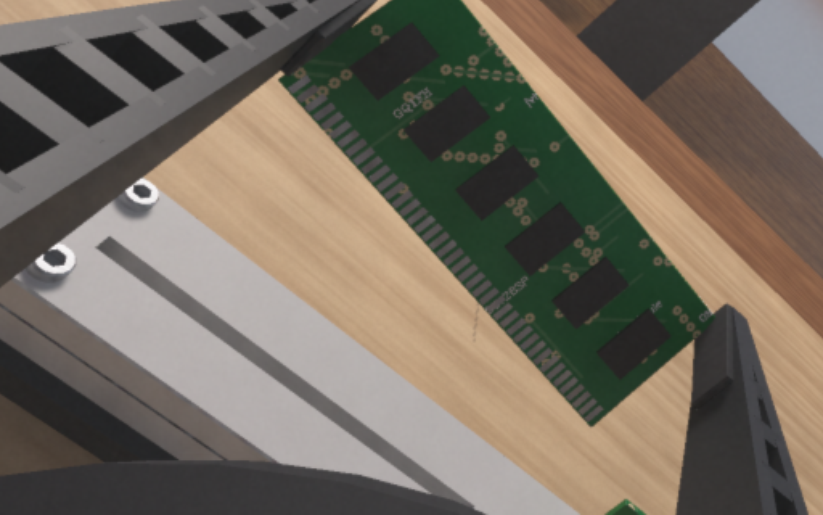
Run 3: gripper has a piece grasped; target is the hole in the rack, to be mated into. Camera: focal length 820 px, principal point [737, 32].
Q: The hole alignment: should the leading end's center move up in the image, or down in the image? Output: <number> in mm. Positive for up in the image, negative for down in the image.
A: 0.4
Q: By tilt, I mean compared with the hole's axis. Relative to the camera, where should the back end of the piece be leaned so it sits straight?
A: Toward the camera
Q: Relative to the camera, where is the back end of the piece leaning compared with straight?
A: Away from the camera
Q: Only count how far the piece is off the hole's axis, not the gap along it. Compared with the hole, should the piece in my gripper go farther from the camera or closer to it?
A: It should go farther from the camera.
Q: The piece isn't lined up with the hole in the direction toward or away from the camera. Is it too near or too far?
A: Too near
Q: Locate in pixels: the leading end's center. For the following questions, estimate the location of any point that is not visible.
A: [445, 265]
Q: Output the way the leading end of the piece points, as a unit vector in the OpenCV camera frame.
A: [-0.77, 0.60, -0.19]
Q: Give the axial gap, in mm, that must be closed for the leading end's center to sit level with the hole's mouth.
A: 42.8 mm
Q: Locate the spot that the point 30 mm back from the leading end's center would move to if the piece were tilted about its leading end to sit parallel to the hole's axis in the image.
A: [563, 164]
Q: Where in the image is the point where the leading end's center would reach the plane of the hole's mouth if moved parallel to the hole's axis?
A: [292, 397]
